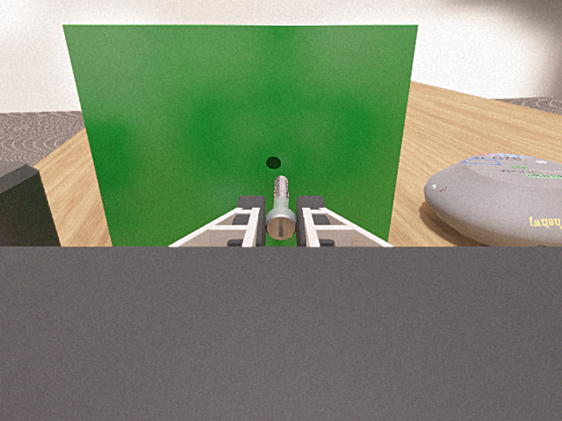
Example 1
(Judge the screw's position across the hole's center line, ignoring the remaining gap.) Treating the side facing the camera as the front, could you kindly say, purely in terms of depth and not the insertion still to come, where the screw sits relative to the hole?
Behind it
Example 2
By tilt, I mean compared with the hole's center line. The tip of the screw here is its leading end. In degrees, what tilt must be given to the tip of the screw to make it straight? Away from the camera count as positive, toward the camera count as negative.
+8°
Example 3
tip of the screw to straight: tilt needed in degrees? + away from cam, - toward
+8°
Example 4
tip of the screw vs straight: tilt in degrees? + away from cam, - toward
-8°
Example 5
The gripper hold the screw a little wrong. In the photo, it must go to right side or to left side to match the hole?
Left side
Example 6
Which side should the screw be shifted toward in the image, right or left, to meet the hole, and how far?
Left, 3 mm
